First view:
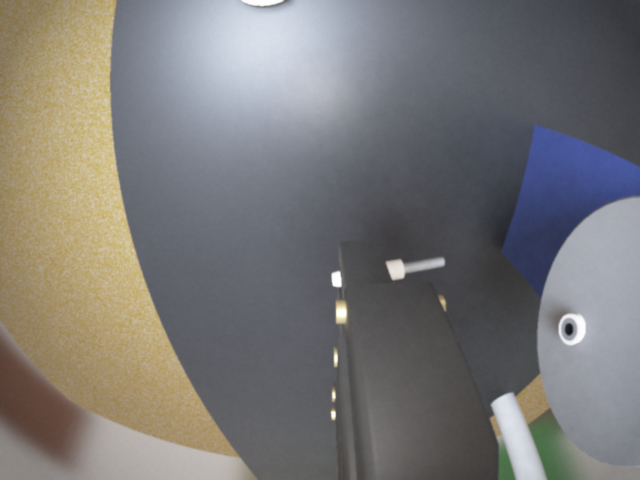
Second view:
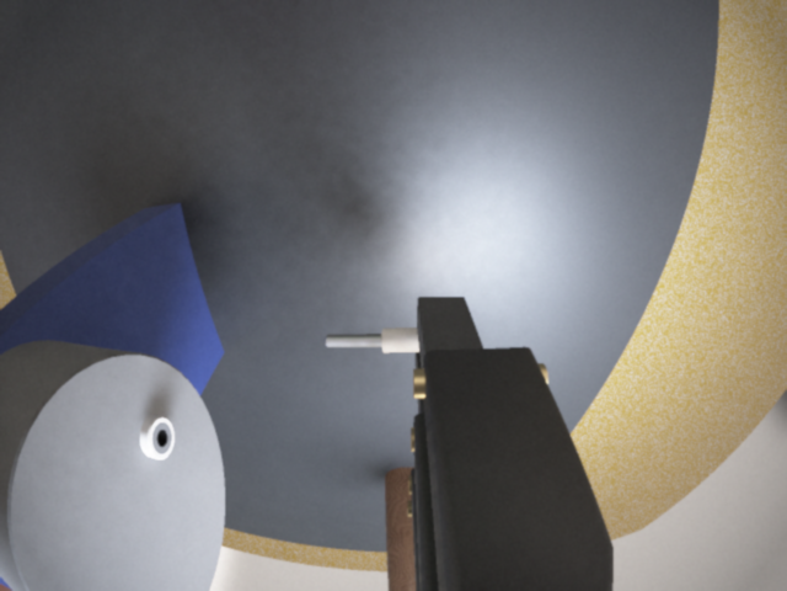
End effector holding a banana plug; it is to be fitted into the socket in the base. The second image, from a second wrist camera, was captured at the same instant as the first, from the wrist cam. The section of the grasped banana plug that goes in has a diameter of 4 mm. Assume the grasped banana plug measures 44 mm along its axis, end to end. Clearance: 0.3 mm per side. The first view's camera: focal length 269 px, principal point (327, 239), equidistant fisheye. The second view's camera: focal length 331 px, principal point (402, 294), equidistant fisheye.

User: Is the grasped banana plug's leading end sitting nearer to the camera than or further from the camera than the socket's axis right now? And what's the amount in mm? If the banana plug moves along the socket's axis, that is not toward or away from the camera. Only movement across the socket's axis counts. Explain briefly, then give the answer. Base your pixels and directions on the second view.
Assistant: The second view: tip at (326, 340), socket at (162, 438)
The first view: tip at (443, 261), socket at (569, 329)
Let g be the gap along the axis, d the offset away from the second view's camera, and s the offset downward in the second view
s ≈ -31.5 mm
In the second view it looks 42.4 mm out along the axis: 0.77 g + 0.62 d + 0.14 s = 42.4
In the first view it looks -37.2 mm across the axis (down is positive): -0.96 d + 0.3 s = -37.2
Solving: g = 37.5 mm, d = 28.9 mm
So: Further, 28.9 mm
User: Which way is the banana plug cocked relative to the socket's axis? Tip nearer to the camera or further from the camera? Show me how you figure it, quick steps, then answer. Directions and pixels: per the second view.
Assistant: If it were straight, the banana plug would be seen about 78° from end-on
It's seen about 70° from end-on
Its back end leans 78 - 70 = 8° nearer to the camera, so its tip points further from the camera
So: Further
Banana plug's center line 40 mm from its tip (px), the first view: (342, 278)
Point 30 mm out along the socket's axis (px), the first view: (510, 346)
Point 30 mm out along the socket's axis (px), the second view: (266, 457)
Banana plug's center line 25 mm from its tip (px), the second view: (407, 339)
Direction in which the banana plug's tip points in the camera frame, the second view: [-0.99, 0.04, 0.11]
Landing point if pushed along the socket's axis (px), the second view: (222, 337)
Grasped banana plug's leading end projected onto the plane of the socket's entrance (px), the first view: (513, 257)
